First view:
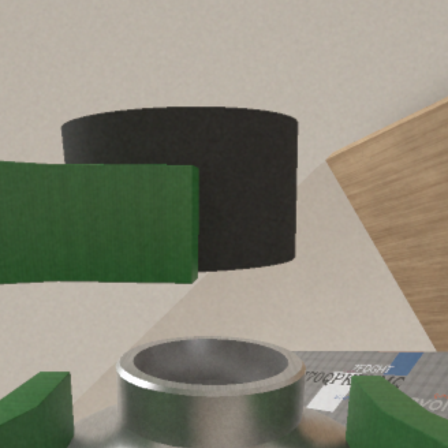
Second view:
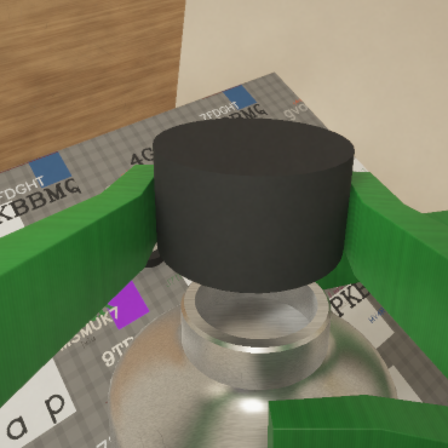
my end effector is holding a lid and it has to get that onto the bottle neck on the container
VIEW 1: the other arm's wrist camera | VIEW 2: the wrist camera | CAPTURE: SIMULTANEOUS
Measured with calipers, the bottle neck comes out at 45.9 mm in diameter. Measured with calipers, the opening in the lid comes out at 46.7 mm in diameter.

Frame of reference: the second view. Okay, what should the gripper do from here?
Swing the lid's tail end 2° farther from the camera, pivoting on its leading end. Shift the lid 2.4 mm right and 6.5 mm farther from the camera. Then slide it straight on.

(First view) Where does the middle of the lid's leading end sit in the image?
(186, 259)

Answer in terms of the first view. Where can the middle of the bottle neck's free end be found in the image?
(210, 358)

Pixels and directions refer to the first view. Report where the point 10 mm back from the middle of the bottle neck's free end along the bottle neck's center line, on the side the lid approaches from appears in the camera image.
(211, 318)

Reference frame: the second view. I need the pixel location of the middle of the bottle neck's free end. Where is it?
(256, 298)

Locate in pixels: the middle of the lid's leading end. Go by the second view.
(250, 238)

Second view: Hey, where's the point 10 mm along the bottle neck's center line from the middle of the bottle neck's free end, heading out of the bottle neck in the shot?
(257, 269)

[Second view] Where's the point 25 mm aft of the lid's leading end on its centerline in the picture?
(253, 153)

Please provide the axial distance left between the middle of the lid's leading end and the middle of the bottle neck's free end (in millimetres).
23.4 mm

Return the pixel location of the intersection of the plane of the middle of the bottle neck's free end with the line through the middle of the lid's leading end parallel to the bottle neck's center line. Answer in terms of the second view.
(247, 310)

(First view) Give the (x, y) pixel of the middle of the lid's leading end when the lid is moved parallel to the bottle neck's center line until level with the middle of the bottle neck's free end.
(186, 354)

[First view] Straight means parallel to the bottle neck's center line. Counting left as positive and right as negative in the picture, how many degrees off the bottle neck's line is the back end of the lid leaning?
2°

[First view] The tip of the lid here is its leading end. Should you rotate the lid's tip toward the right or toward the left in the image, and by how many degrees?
Toward the left, 2°
